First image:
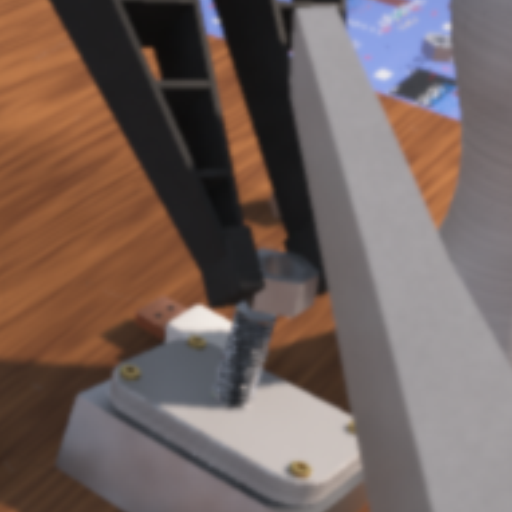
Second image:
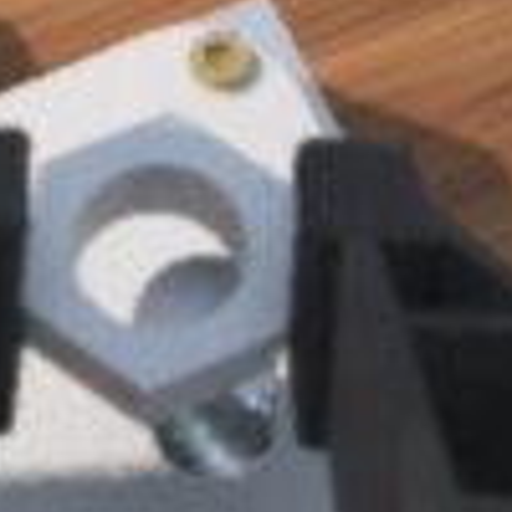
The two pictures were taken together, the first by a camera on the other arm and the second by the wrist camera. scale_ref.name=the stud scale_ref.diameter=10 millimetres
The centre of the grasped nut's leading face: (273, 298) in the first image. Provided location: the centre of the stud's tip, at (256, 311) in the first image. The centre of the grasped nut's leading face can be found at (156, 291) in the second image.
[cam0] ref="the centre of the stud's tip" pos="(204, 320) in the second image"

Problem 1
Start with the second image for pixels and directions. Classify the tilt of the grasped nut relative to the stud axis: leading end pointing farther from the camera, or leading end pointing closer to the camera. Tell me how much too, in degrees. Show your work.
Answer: If it were straight, the grasped nut would be seen about 20° from end-on
It's seen about 19° from end-on
Its rear end leans 20 - 19 = 1° closer to the camera, so its leading end points farther from the camera
Answer: Farther, 1°
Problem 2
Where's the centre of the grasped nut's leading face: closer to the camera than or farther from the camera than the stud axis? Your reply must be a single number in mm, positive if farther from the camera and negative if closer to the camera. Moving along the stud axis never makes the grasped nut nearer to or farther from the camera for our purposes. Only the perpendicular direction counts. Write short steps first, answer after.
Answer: The second image: leading end at (156, 291), stud at (204, 320)
The first image: leading end at (273, 298), stud at (256, 311)
Let g be the gap along the axis, d the offset away from the second image's camera, and s the offset to the right in the second image
s ≈ -3.0 mm
In the second image it looks 2.1 mm out along the axis: 0.32 g + 0.95 d + 0.03 s = 2.1
In the first image it looks 3.7 mm out along the axis: 0.91 g - 0.29 d - 0.29 s = 3.7
Solving: g = 3.5 mm, d = 1.1 mm
Answer: 1.1
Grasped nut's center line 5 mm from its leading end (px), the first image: (277, 279)
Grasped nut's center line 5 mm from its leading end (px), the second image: (158, 265)
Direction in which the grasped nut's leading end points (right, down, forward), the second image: [0.01, 0.41, 0.91]
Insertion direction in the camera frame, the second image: [0.08, 0.41, 0.91]
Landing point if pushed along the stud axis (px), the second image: (158, 308)
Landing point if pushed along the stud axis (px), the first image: (269, 312)
